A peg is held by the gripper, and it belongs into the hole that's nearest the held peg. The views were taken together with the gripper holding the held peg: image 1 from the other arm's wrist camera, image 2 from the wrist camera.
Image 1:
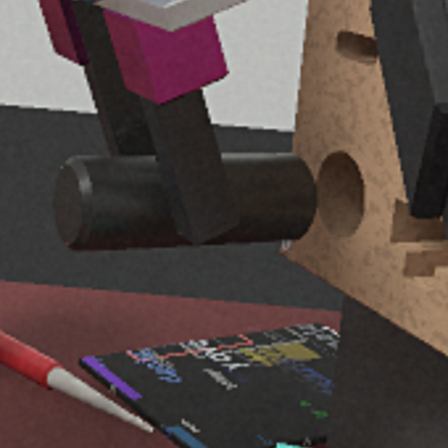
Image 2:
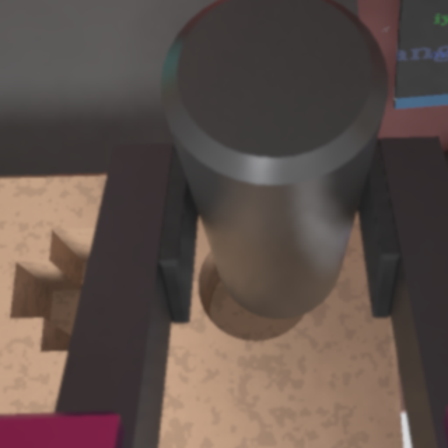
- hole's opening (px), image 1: (340, 194)
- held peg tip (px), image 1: (297, 196)
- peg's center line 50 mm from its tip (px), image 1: (129, 202)
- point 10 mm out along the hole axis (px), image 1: (308, 195)
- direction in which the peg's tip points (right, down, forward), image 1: [0.90, 0.03, 0.43]
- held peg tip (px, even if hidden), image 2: (279, 260)
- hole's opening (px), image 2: (256, 283)
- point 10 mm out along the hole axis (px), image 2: (253, 269)
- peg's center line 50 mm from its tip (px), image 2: (276, 144)
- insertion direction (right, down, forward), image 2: [0.01, 0.35, 0.94]
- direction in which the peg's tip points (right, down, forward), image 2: [0.01, 0.35, 0.94]
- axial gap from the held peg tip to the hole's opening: 1.02 cm
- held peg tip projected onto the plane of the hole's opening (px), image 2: (279, 274)
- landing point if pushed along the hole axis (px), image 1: (329, 195)
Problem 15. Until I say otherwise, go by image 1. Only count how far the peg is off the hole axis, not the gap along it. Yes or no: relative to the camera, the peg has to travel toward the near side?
Yes
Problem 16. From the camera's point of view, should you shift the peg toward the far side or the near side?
The near side
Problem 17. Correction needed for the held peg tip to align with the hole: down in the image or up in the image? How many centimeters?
up, 0.01 cm
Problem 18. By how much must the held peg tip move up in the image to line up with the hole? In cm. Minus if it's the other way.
0.01
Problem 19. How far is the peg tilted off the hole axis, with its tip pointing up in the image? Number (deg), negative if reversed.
0
